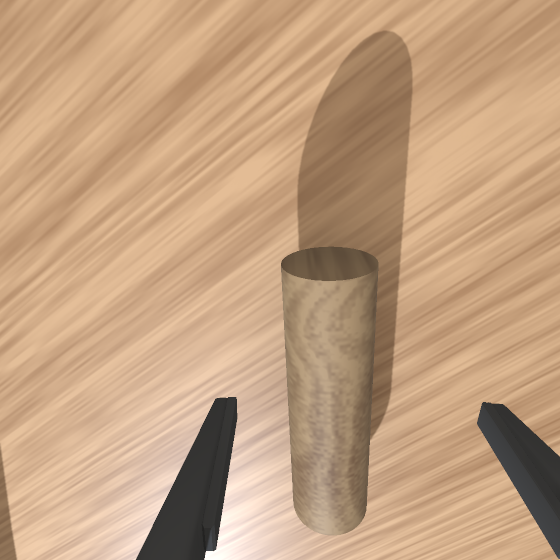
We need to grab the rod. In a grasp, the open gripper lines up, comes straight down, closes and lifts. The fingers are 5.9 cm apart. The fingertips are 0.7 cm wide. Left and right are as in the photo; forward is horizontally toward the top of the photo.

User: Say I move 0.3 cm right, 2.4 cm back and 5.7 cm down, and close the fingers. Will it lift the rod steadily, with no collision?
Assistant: No

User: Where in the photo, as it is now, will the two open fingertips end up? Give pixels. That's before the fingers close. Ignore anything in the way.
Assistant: (263, 357) and (411, 360)

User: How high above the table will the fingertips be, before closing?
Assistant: 4.4 cm
